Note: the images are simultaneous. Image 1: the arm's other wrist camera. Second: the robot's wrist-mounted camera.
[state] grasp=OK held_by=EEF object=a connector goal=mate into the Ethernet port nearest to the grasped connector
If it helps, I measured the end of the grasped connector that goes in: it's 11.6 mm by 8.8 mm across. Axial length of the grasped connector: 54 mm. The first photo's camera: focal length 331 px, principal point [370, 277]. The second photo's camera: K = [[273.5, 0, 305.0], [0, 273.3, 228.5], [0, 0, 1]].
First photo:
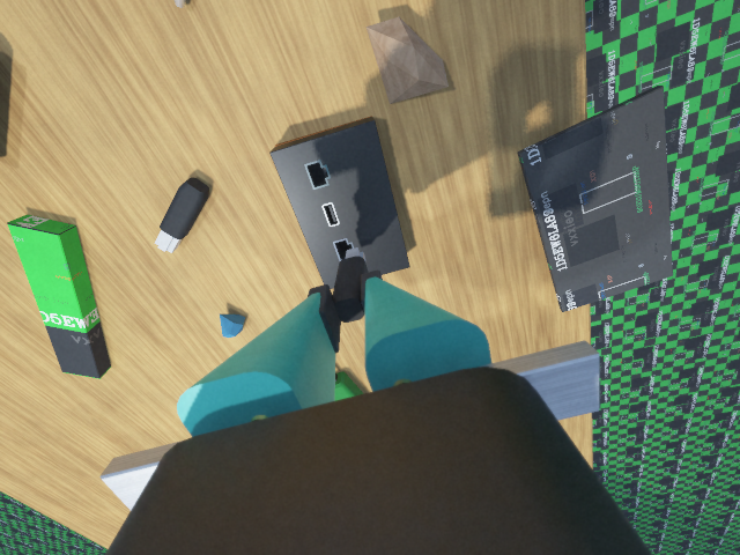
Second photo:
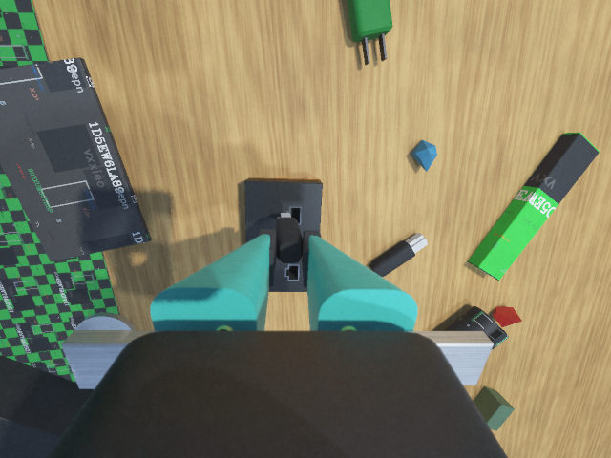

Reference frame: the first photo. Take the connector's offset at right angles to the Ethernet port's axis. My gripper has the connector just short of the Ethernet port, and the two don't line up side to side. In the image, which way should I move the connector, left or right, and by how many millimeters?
Left, 7 mm
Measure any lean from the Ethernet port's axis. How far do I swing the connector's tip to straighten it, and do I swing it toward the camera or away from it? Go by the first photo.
2.3°, toward the camera
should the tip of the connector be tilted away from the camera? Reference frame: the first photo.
no
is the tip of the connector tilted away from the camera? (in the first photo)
yes
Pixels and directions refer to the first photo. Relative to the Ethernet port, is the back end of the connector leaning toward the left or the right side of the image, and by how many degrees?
Toward the left side, 4.8 degrees
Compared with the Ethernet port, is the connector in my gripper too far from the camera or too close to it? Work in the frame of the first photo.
It's too close to the camera.
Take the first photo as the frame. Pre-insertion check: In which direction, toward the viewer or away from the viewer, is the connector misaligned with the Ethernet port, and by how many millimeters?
Toward the viewer, 2 mm
